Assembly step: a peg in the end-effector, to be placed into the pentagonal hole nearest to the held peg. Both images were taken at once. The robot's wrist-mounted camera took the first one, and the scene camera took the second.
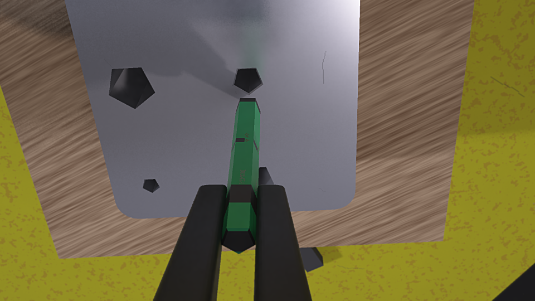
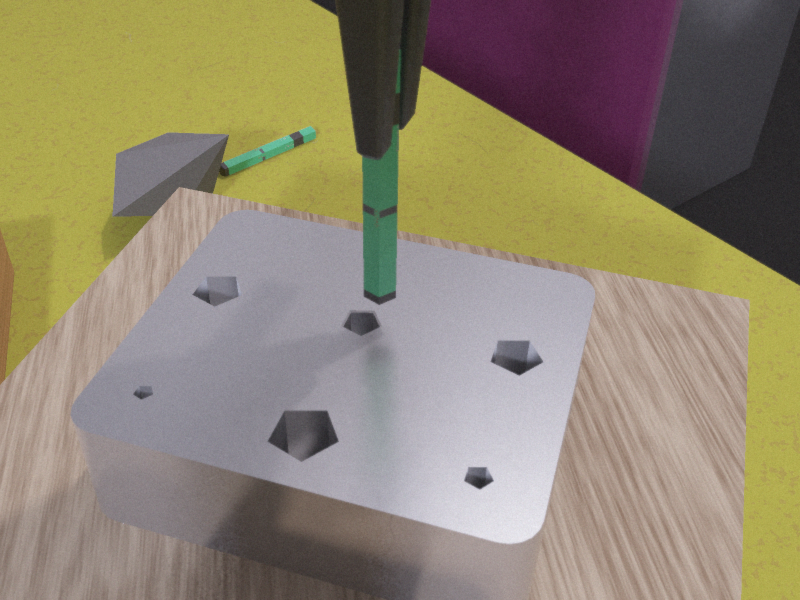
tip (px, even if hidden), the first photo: [248, 107]
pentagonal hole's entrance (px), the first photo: [247, 80]
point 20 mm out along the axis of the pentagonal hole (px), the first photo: [245, 108]
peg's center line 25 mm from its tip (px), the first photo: [245, 147]
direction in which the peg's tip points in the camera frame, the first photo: [0.00, -0.51, 0.86]
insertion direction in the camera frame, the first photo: [0.00, -0.51, 0.86]
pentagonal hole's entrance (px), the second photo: [361, 321]
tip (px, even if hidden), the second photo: [380, 295]
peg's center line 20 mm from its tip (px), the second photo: [380, 228]
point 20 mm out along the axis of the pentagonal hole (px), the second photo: [360, 258]
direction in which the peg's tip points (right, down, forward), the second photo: [-0.02, 0.76, 0.65]
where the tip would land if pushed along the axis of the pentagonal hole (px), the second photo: [380, 325]
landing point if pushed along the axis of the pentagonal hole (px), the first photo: [249, 93]
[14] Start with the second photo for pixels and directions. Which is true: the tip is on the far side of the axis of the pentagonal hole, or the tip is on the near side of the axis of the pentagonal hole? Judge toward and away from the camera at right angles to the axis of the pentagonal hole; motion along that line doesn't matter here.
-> near side
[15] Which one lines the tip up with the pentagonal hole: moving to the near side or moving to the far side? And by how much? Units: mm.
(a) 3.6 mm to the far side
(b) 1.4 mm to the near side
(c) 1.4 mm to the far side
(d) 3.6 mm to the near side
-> c
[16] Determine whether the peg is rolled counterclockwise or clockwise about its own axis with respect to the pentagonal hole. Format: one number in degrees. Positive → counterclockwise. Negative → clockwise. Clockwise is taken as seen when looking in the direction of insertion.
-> -3.4
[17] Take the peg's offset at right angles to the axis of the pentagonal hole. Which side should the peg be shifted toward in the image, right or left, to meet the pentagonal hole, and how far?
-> Left, 4.6 mm
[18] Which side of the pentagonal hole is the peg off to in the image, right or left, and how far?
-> Right, 4.6 mm
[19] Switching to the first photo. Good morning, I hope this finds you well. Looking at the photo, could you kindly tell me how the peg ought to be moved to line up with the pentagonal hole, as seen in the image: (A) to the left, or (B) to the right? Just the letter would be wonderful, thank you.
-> A
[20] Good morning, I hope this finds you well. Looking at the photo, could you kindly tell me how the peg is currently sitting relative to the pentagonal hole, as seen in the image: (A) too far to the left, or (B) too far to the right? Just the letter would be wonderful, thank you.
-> B
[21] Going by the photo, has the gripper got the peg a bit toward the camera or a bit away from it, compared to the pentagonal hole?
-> A bit away from the camera, 4.7 mm.
